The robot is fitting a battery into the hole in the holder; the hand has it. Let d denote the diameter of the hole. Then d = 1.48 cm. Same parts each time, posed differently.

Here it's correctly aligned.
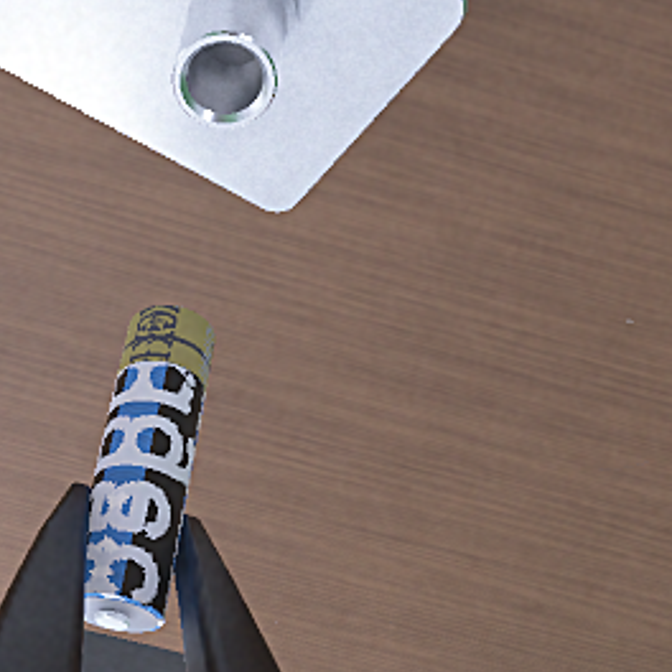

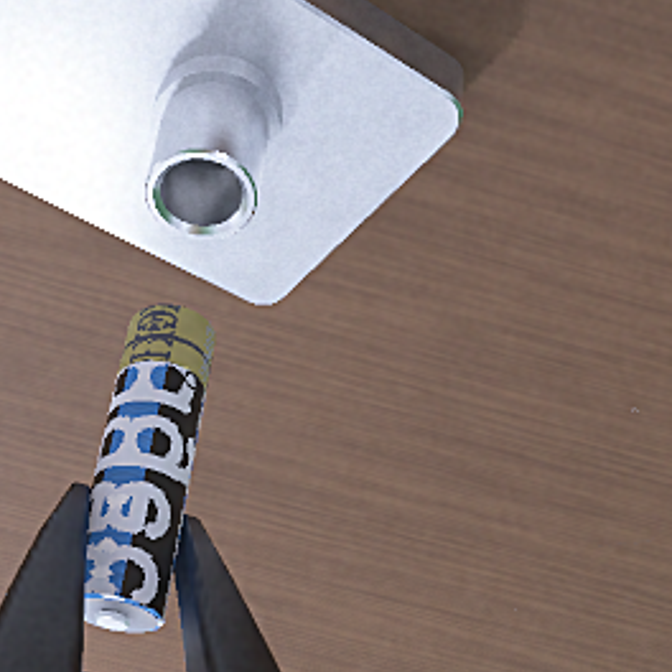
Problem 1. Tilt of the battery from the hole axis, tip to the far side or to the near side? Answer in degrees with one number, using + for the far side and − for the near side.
-0.4
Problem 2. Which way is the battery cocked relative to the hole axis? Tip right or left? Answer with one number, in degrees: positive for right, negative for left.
0.1
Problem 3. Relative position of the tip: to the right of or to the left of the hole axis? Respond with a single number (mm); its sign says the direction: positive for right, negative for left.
0.0
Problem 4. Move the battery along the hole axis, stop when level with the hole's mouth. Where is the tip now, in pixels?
x=200, y=198

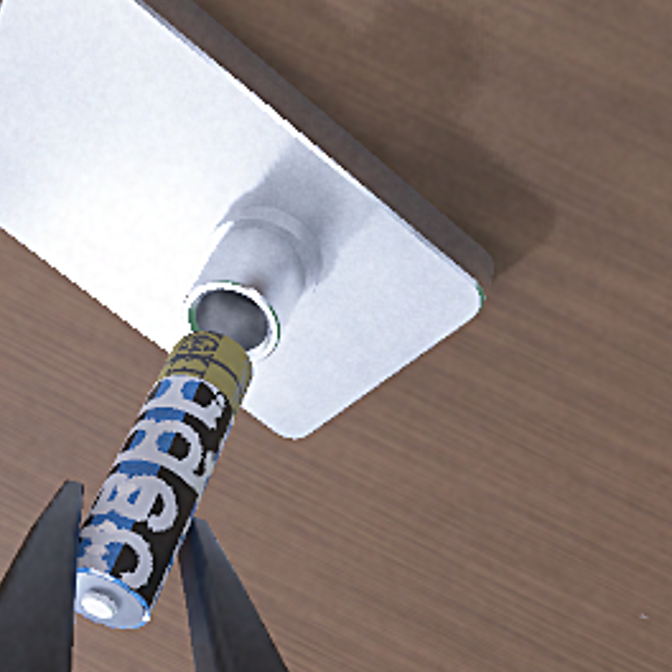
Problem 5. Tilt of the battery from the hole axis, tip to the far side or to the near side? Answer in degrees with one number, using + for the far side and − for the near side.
1.6
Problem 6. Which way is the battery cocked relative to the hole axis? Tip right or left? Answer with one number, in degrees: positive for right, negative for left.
-2.0
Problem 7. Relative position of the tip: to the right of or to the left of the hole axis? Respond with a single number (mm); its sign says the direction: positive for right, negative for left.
0.6
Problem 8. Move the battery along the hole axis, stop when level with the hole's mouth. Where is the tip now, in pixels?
x=255, y=283

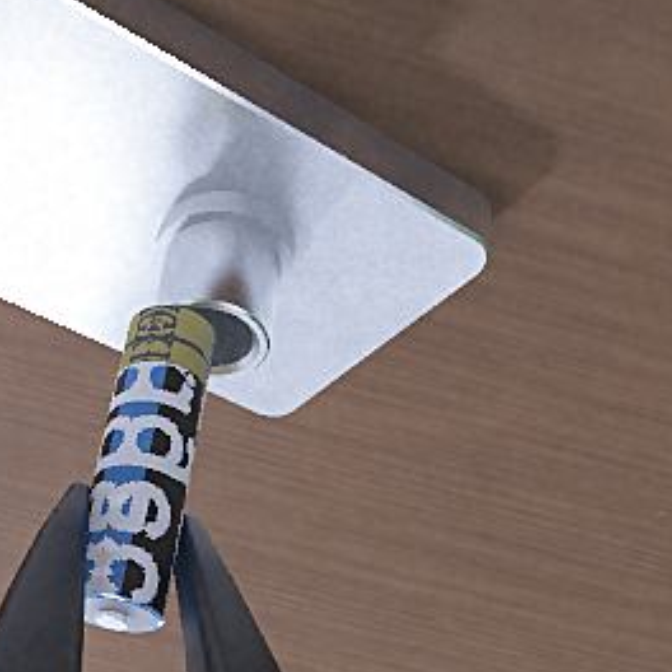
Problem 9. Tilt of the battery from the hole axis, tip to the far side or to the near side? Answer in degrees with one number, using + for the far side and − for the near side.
0.0
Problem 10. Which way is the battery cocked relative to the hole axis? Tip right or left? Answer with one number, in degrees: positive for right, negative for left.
0.0
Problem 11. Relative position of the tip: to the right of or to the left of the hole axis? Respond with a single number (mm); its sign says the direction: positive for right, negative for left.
-6.1
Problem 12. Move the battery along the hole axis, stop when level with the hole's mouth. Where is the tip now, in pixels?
x=172, y=332

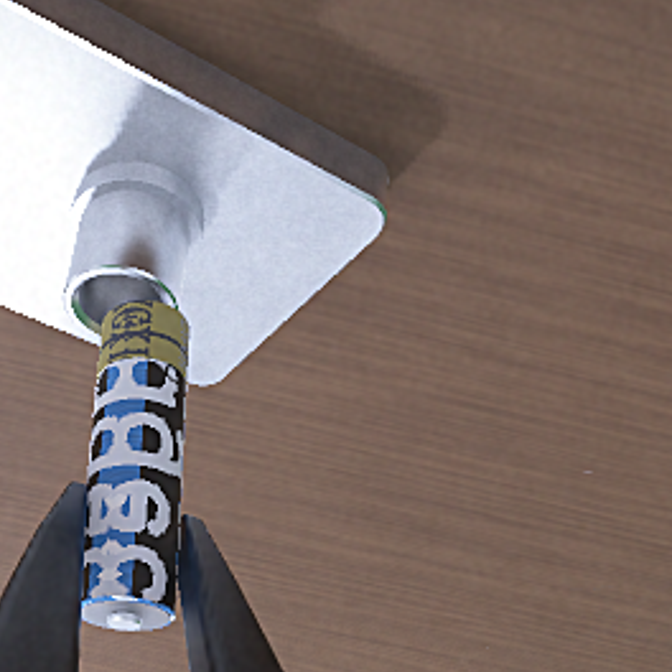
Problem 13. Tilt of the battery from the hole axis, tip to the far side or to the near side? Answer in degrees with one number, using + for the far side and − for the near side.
-0.1
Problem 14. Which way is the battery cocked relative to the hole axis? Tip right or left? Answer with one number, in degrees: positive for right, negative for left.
-4.9
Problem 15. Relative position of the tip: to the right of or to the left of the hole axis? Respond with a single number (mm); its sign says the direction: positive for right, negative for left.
4.8
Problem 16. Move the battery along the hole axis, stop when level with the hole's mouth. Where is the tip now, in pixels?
x=151, y=296

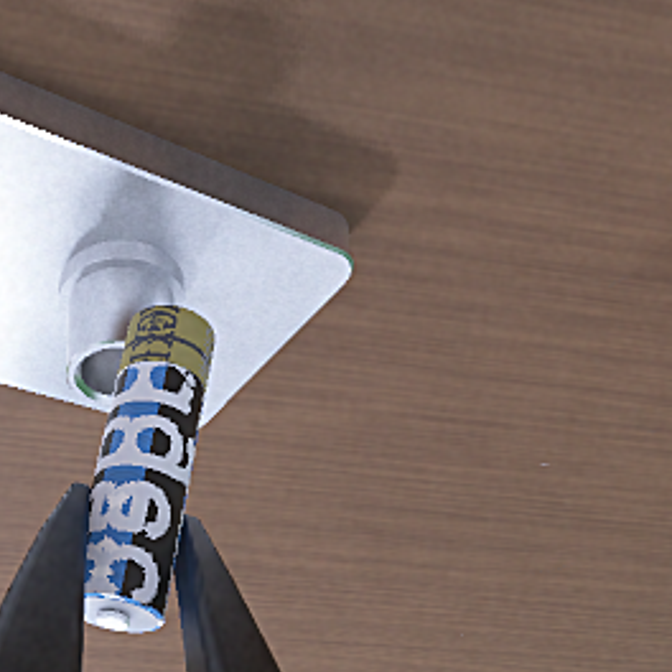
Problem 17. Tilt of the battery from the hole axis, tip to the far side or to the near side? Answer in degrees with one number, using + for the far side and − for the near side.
-1.2
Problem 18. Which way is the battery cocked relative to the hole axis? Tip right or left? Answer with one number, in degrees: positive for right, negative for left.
10.5
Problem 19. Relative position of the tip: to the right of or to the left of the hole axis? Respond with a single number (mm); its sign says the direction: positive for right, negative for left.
8.9
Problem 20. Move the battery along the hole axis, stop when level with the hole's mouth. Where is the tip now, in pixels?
x=171, y=322

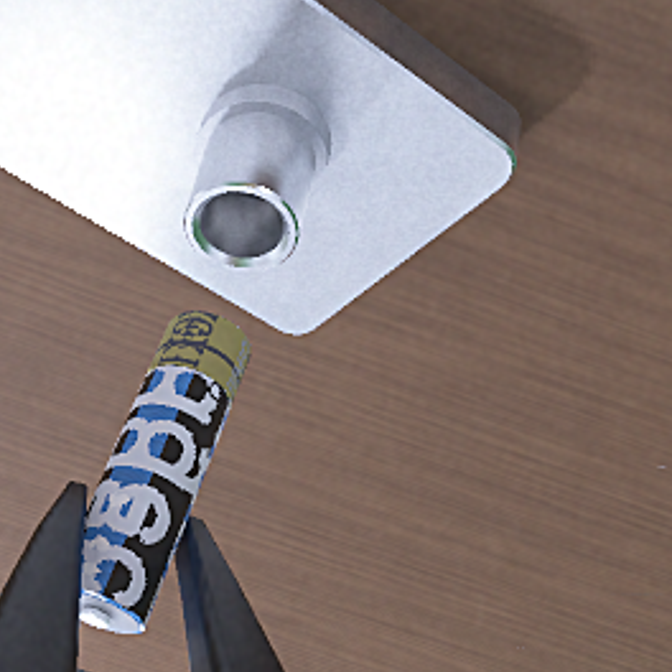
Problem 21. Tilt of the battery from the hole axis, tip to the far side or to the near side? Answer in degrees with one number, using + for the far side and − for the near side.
-1.1
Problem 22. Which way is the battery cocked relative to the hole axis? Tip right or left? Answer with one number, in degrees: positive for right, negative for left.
5.7
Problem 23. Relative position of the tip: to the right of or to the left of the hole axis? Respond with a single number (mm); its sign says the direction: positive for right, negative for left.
0.0
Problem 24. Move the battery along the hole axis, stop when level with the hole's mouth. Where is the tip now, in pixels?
x=239, y=231
